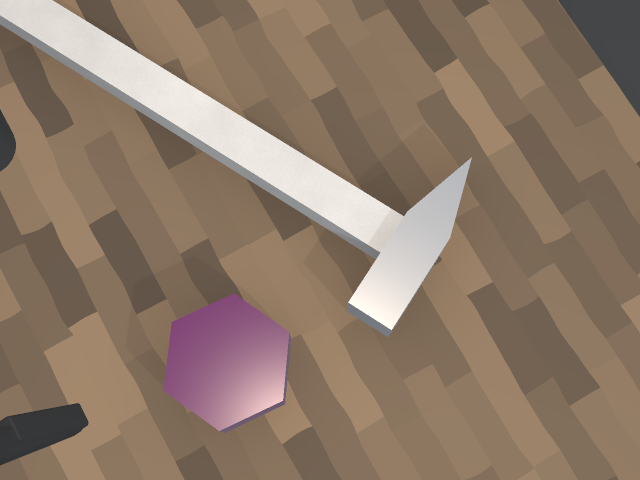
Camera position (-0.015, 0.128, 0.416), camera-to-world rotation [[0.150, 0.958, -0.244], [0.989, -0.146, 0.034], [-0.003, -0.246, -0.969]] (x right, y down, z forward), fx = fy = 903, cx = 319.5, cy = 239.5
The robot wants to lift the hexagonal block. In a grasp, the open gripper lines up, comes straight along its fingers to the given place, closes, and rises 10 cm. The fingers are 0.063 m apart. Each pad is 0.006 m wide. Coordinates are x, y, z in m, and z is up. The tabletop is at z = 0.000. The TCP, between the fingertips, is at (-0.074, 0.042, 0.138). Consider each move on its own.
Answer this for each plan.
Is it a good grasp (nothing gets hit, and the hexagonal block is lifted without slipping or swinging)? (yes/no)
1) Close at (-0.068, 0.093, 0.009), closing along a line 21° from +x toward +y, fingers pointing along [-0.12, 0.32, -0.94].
yes
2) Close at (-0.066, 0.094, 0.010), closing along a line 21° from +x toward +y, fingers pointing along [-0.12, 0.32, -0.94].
yes
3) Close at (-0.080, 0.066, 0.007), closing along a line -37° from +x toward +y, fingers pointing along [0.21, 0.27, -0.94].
no
